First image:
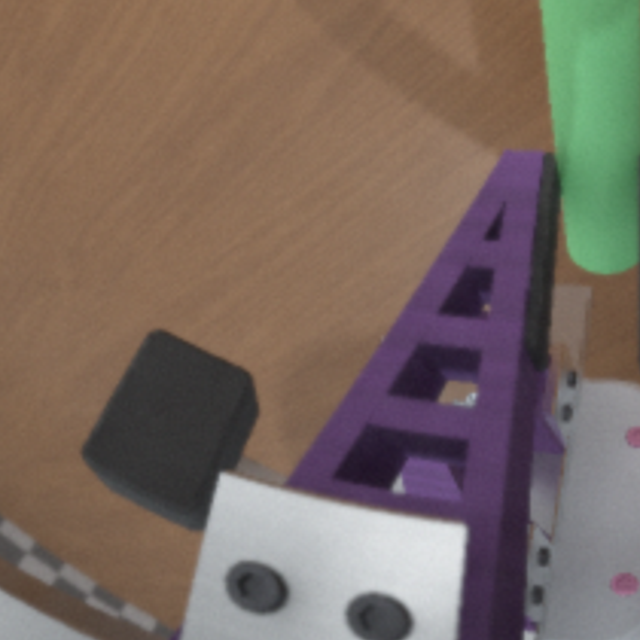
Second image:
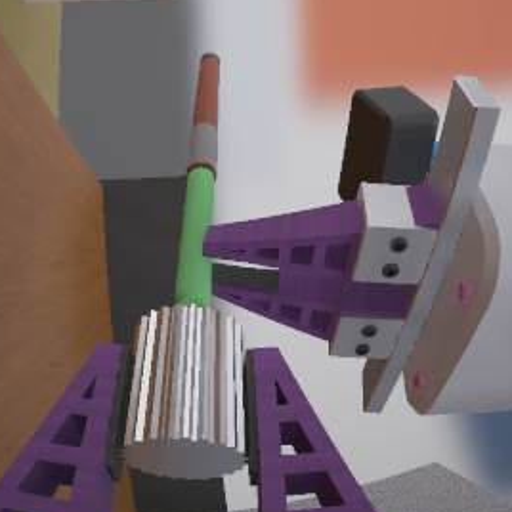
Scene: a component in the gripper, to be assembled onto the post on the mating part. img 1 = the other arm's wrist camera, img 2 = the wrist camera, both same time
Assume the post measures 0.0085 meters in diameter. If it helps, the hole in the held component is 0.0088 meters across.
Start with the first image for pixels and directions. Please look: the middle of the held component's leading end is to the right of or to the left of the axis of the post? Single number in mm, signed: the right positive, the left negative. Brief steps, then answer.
Leading end at [434, 357], post at [607, 251]
Gap along the axis ≈ 29.5 mm
Pushed straight on, it lands at [388, 237]
Its miss has a component of 211.7 px to the left
Scale that way ≈ 9.02 px/mm
Offset = 211.7 / 9.02 = 23.5 mm
Answer: -23.5
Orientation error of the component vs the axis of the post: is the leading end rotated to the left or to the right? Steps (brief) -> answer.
Leading end at [434, 357]
10 mm back along its center line: [452, 387]
If it were straight, that would be at [447, 387]
The difference has a component of 4.5 px to the right
At about 6.87 px/mm, that's 4.5 / 6.87 = 0.7 mm
Its back end leans asin(0.7 / 10) = 4° that way, so its leading end points to the left
Answer: Left
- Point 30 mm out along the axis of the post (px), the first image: [617, 369]
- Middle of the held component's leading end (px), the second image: [189, 336]
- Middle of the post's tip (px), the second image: [192, 304]
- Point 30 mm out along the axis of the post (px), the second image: [185, 412]
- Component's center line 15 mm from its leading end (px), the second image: [185, 417]
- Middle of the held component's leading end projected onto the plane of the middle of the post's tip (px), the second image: [197, 225]
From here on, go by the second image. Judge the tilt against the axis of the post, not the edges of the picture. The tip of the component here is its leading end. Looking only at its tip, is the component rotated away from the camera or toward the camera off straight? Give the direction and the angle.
Toward the camera, 4°
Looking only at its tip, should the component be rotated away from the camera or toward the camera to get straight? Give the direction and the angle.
Away from the camera, 4°
